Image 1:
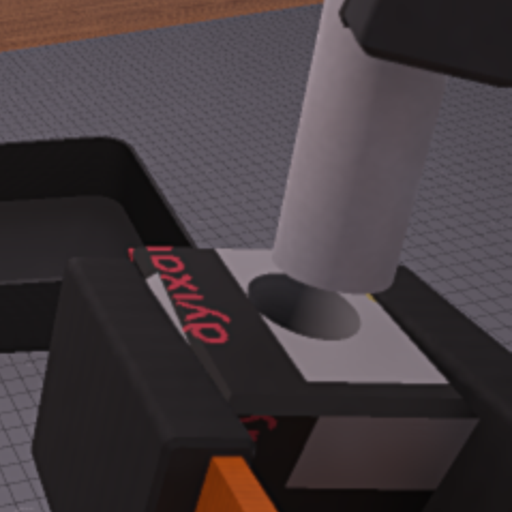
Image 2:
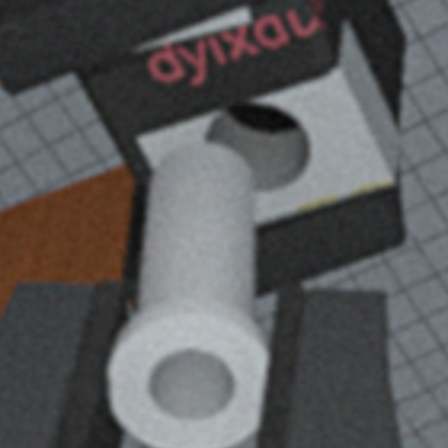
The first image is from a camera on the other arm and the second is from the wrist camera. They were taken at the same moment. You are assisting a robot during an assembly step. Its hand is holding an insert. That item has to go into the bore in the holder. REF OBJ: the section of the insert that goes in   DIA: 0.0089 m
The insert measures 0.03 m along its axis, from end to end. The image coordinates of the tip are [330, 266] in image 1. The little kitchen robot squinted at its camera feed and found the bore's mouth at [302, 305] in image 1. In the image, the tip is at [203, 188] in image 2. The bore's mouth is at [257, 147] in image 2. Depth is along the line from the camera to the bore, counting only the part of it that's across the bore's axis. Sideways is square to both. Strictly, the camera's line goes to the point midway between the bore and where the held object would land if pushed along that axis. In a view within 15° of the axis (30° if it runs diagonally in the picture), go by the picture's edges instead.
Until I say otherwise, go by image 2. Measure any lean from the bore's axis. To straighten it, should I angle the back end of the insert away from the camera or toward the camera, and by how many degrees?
Away from the camera, 8 degrees

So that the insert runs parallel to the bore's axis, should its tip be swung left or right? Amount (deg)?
right, 5°

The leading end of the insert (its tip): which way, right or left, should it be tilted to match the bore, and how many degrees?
Right, 5°
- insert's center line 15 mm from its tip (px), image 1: [371, 97]
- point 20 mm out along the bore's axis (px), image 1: [385, 112]
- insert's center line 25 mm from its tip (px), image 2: [193, 347]
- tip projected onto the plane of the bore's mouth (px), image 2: [213, 143]
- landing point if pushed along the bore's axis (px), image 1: [302, 330]

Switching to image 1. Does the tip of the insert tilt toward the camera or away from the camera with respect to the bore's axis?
toward

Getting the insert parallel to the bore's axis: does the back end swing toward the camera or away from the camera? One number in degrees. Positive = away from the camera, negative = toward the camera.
-4
